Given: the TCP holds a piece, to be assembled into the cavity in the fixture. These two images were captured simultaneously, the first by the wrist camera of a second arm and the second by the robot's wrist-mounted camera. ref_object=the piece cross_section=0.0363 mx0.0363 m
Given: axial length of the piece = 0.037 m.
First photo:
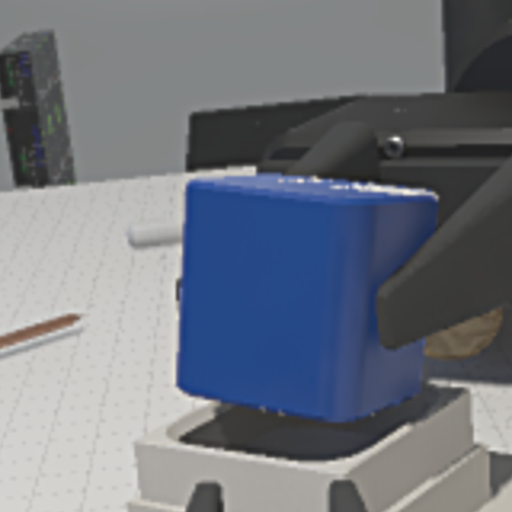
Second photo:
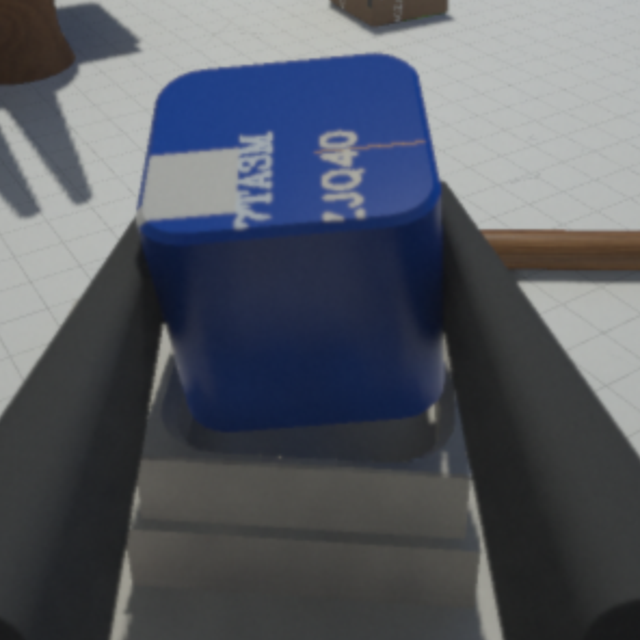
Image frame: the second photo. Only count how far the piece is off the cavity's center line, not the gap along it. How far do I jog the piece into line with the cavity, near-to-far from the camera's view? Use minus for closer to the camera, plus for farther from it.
-1.1 mm

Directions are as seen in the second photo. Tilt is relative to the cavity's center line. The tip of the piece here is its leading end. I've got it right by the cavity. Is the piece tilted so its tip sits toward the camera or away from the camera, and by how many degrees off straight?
Tip away from the camera, 10°

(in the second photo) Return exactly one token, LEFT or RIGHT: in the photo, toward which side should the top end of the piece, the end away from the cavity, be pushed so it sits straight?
RIGHT

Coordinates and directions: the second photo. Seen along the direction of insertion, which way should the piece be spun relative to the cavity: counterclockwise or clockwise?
It should be spun clockwise.

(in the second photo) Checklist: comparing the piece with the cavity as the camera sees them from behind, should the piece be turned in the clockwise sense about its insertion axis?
Yes

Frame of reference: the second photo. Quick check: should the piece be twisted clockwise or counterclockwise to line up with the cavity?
clockwise
